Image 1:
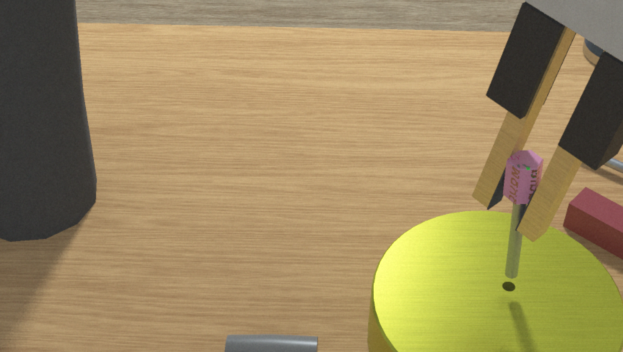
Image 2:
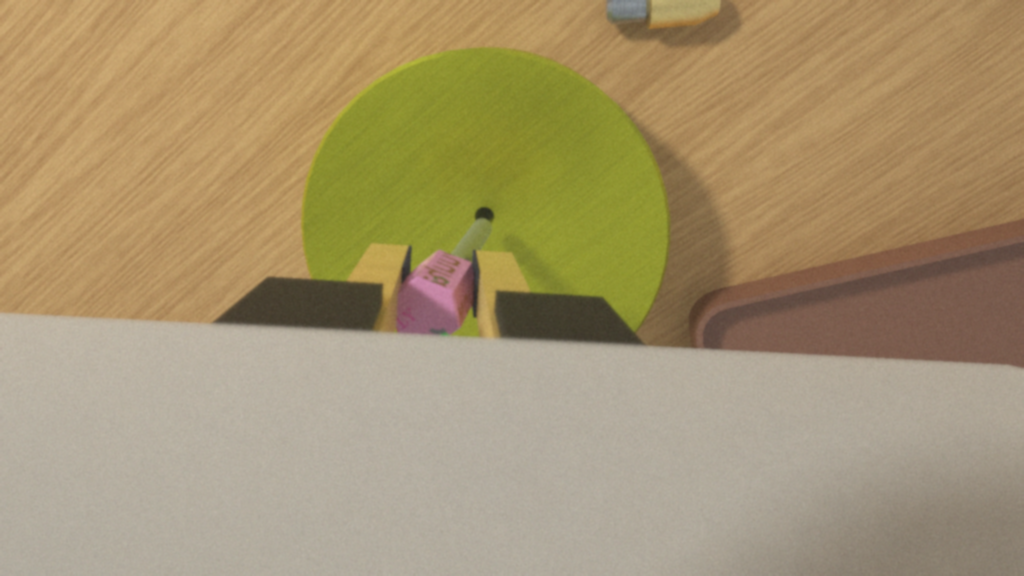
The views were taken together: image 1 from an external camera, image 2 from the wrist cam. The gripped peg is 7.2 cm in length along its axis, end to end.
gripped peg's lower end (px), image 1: (511, 274)
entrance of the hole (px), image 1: (508, 286)
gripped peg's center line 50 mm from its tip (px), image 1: (520, 197)
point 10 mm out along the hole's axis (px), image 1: (511, 273)
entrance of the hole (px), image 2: (484, 216)
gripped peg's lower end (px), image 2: (482, 228)
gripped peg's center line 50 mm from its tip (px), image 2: (447, 279)
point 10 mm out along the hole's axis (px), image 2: (482, 224)
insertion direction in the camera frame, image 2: [0.04, -0.36, 0.93]
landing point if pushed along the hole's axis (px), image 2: (485, 219)
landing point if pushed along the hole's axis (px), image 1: (508, 287)

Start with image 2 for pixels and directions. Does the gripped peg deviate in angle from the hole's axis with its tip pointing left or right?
right

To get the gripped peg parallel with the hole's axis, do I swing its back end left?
no
